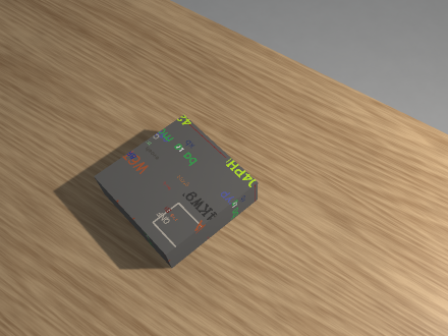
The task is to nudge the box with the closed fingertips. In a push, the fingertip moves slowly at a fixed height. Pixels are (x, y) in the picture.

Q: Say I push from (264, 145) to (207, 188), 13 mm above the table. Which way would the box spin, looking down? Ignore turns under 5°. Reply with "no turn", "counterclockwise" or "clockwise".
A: clockwise
